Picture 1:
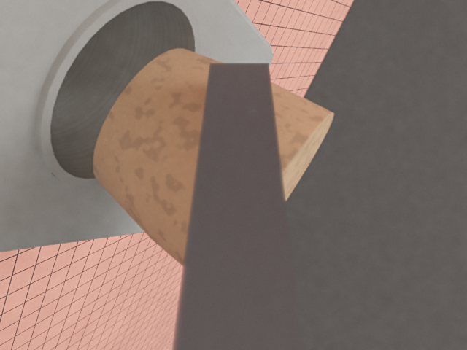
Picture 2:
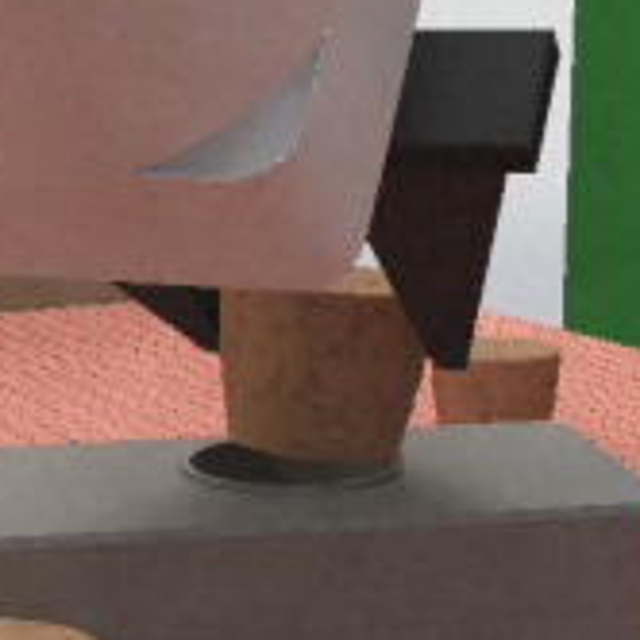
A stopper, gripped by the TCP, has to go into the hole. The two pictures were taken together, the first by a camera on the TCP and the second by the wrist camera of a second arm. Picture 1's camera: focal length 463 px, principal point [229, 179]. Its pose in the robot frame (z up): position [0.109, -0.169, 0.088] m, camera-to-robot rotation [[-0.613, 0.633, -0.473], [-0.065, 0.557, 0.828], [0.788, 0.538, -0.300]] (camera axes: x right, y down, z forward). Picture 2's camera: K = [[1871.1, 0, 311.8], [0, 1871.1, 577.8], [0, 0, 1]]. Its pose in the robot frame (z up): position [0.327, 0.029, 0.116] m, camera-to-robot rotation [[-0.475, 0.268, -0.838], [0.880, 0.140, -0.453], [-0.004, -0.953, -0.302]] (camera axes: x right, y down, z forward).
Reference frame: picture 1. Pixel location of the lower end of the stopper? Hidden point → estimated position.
[149, 120]
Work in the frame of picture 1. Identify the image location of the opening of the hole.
[131, 96]
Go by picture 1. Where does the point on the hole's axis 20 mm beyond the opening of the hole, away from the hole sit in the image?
[225, 159]
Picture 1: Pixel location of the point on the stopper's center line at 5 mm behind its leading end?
[172, 135]
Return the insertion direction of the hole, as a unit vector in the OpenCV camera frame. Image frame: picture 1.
[-0.79, -0.54, 0.30]
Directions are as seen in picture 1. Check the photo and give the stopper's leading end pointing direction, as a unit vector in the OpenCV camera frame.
[-0.82, -0.54, 0.19]
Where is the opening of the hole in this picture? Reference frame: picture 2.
[292, 459]
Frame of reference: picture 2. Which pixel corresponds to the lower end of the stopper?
[313, 440]
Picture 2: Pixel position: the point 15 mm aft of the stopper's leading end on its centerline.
[323, 346]
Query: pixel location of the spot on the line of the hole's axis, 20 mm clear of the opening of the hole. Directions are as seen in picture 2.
[291, 334]
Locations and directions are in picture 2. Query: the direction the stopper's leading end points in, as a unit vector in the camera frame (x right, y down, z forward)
[-0.10, 0.95, 0.29]
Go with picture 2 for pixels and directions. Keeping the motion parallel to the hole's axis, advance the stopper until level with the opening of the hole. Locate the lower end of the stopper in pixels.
[313, 461]
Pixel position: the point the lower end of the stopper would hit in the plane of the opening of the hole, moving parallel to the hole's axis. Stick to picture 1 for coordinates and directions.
[135, 110]
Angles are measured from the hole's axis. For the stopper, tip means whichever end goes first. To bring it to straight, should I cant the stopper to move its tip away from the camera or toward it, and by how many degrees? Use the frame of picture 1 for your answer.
Tip away from the camera, 6°
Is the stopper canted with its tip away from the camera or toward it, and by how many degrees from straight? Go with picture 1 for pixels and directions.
Tip toward the camera, 6°
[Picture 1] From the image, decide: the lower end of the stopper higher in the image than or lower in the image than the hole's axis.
Lower
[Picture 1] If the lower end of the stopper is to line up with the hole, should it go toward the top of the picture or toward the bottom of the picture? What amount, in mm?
1.7 mm up
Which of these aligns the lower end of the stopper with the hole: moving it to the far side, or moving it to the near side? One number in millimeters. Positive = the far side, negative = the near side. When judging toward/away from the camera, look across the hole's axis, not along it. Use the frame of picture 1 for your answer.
-3.3
